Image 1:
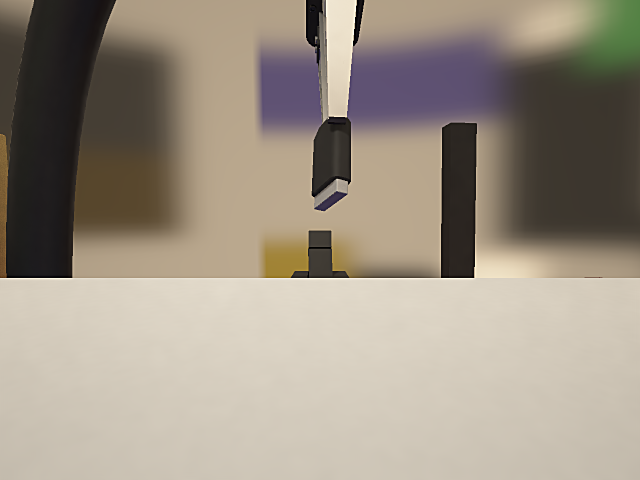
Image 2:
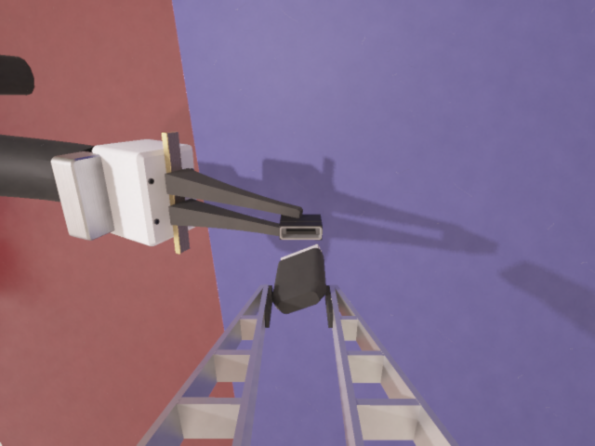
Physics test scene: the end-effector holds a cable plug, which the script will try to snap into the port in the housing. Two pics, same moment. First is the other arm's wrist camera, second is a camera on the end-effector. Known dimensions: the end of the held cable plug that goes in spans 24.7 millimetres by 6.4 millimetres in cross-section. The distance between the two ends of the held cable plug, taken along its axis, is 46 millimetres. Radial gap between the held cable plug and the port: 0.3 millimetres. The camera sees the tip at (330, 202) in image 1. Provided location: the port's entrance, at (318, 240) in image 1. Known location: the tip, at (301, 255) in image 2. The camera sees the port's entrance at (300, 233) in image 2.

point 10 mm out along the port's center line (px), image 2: (300, 239)
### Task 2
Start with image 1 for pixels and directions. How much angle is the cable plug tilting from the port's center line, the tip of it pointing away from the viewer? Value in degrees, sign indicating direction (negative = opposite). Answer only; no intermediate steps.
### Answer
2
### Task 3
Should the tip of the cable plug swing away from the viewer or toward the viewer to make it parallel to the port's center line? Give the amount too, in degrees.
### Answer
toward, 2 degrees
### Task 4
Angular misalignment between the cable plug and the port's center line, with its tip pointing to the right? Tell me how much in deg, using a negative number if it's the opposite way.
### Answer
-3
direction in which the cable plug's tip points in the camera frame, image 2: [0.04, -0.40, 0.92]
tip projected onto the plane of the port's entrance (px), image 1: (331, 241)
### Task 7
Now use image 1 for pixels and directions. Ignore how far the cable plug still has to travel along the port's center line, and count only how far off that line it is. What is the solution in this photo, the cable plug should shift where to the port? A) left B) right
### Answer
A
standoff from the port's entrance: 20.3 mm
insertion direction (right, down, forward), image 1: [0.02, 0.94, -0.33]
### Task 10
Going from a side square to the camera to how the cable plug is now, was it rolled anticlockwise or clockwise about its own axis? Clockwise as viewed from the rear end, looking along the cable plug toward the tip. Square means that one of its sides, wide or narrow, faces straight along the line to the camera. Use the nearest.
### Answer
anticlockwise
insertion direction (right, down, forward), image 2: [0.01, -0.36, 0.93]
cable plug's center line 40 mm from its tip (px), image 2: (298, 295)
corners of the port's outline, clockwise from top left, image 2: (281, 228), (320, 228), (320, 238), (281, 238)
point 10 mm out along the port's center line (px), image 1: (318, 221)
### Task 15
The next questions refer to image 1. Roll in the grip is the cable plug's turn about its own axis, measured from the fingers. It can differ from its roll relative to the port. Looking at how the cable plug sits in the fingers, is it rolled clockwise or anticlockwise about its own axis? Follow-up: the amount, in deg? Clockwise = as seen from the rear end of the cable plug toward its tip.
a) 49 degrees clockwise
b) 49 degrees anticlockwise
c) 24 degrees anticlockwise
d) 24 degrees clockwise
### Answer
c
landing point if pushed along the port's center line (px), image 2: (301, 241)
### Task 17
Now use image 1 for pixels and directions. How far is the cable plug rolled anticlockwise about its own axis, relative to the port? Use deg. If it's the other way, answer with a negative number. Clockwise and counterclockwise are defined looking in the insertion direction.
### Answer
24
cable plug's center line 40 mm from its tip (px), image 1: (331, 132)
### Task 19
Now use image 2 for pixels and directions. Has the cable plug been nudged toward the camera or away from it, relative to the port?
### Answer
Away from it
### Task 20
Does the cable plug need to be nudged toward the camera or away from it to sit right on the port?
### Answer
Toward it
